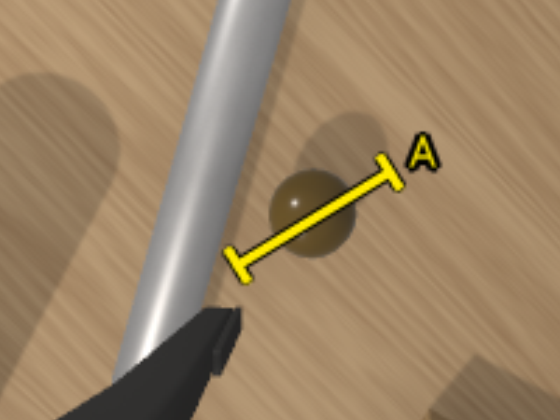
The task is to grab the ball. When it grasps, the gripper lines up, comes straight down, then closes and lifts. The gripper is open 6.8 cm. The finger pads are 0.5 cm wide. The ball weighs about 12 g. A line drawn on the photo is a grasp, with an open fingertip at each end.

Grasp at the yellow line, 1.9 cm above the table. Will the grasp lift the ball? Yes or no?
Yes
